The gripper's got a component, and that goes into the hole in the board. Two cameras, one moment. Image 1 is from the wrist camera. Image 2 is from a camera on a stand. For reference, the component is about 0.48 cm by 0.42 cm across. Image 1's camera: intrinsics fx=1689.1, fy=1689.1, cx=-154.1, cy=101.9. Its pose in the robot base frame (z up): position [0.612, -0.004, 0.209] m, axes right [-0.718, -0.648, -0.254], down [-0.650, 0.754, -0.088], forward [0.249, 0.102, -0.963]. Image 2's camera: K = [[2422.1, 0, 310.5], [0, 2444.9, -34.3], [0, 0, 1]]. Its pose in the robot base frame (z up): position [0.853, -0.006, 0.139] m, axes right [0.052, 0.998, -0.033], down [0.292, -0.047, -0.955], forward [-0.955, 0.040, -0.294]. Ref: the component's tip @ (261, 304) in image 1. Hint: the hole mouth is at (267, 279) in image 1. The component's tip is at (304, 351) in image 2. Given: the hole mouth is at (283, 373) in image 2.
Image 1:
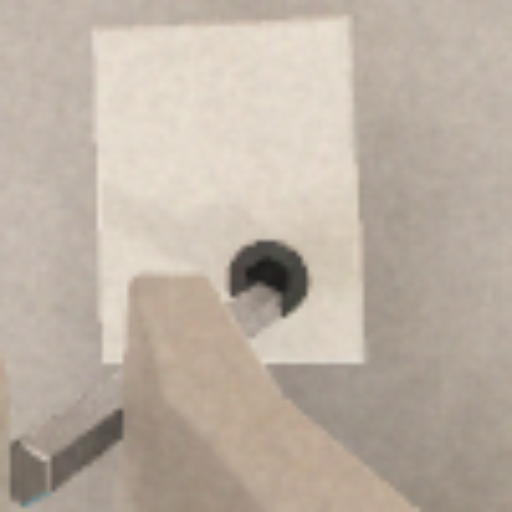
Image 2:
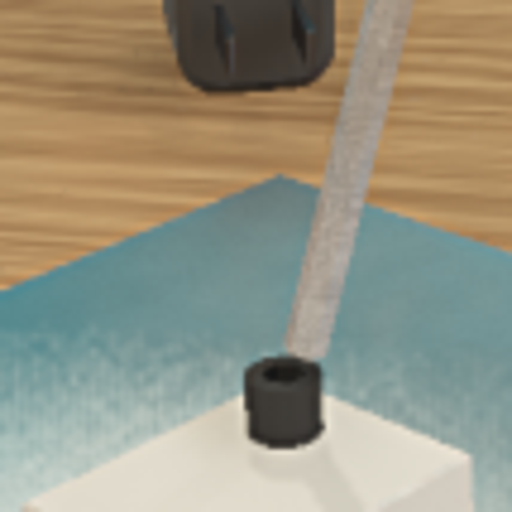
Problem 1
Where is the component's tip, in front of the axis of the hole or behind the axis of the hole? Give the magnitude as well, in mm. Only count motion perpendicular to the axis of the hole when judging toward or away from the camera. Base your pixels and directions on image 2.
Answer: behind, 1.3 mm

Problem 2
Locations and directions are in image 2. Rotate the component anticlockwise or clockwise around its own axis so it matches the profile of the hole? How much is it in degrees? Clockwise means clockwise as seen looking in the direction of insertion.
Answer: 0°

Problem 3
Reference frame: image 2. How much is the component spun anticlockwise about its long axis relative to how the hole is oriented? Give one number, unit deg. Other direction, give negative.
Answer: 0

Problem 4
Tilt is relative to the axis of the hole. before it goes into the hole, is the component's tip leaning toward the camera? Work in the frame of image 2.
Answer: no

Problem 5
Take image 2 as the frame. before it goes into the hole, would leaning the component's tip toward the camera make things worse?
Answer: no

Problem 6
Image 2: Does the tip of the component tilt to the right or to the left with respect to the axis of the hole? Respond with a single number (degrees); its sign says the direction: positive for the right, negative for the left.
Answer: -14

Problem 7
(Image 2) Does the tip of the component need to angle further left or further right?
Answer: Further right

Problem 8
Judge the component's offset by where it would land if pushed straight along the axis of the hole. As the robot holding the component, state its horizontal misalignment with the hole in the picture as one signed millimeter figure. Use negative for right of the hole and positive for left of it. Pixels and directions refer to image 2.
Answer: -2.4 mm
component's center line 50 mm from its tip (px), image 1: (118, 405)
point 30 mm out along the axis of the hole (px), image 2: (272, 113)
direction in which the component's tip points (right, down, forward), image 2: [-0.22, 0.92, 0.34]
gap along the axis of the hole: 1.9 mm
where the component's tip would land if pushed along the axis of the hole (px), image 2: (304, 367)
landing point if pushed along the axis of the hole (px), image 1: (261, 304)
